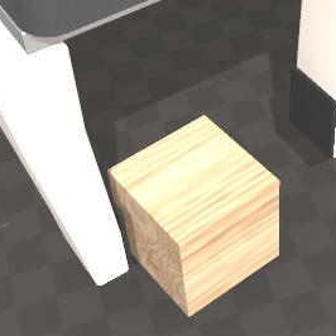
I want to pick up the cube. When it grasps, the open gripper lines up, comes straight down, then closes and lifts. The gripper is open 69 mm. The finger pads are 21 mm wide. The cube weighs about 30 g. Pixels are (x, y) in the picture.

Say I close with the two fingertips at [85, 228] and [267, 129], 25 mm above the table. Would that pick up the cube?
Yes.
